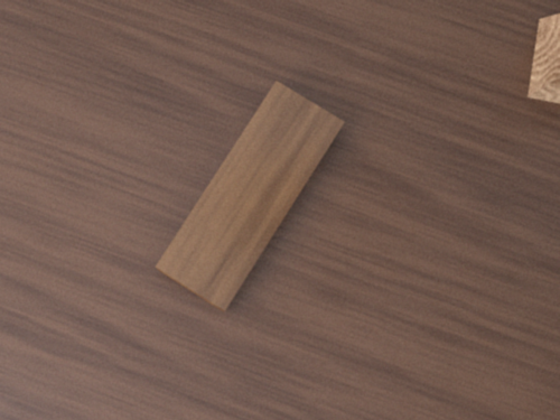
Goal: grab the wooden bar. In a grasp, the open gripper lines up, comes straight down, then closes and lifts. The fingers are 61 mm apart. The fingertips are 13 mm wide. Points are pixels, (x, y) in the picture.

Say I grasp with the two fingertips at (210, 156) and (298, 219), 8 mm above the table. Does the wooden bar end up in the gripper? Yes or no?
Yes
